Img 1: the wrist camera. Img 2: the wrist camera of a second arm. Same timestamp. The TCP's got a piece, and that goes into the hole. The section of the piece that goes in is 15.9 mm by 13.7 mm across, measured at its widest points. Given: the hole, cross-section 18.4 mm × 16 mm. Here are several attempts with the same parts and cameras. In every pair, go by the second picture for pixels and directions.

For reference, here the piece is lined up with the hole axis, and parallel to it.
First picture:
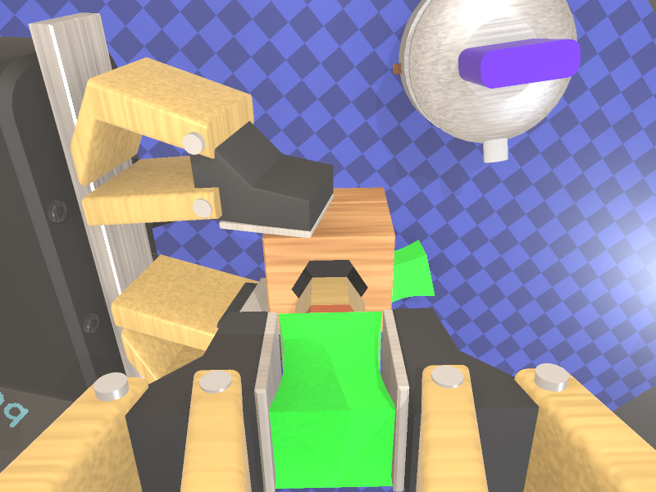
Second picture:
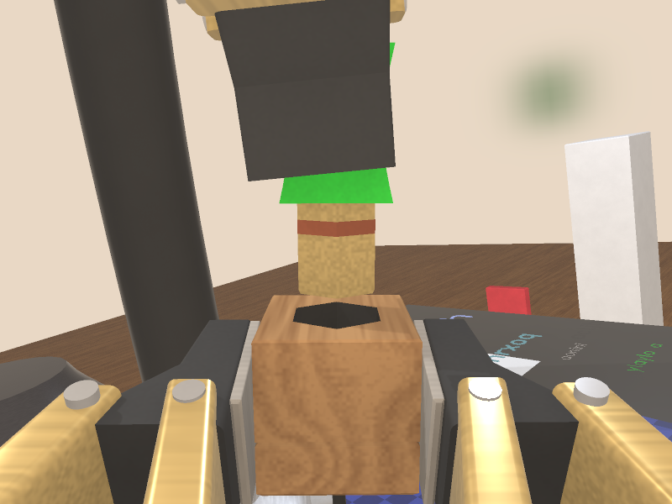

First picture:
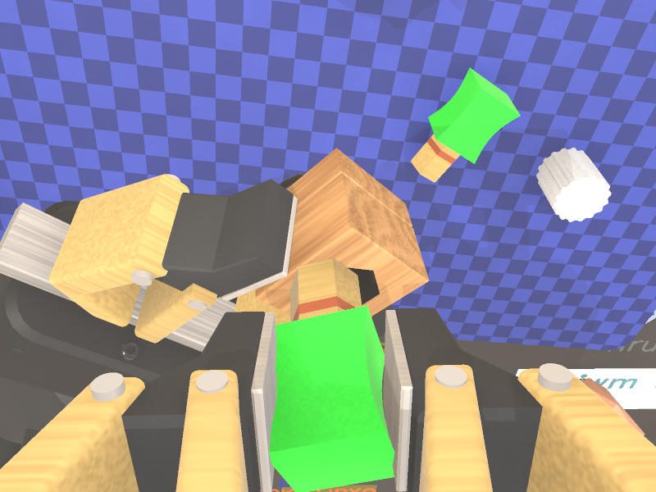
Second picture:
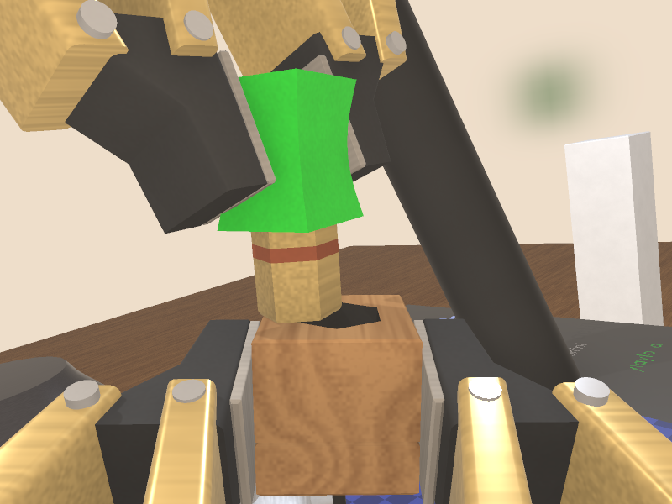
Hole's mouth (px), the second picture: (336, 314)
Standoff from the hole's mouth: 1 mm
